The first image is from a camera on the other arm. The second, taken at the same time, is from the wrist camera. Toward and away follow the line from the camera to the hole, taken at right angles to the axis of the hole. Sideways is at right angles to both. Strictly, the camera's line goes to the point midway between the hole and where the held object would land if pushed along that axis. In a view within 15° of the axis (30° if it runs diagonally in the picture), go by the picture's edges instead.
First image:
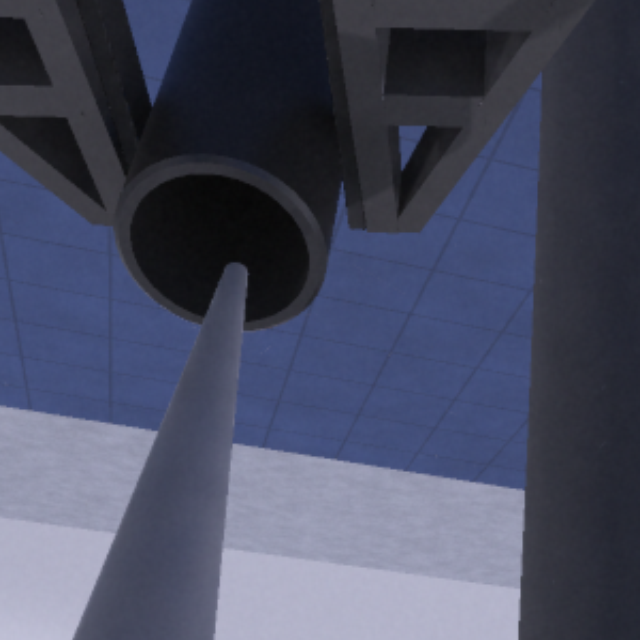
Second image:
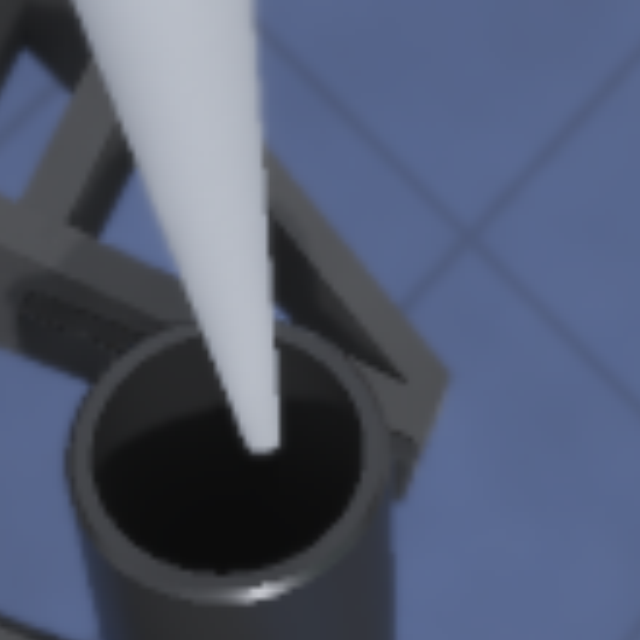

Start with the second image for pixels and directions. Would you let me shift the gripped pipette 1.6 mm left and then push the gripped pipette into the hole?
No. Swing the gripped pipette's tail end 3 degrees right and 4 degrees closer to the camera, pivoting on its leading end. Then make that move, and guide it straight in.
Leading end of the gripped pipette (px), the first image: [236, 272]
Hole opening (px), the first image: [220, 252]
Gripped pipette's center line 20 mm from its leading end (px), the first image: [192, 452]
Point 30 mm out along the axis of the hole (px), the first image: [134, 576]
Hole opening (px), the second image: [228, 451]
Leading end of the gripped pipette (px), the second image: [262, 436]
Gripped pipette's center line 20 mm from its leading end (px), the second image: [208, 192]
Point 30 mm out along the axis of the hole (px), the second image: [185, 101]
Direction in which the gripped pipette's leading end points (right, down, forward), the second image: [-0.01, 0.54, 0.84]
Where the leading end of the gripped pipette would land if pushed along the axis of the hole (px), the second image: [263, 442]
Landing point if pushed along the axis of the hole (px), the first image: [237, 268]
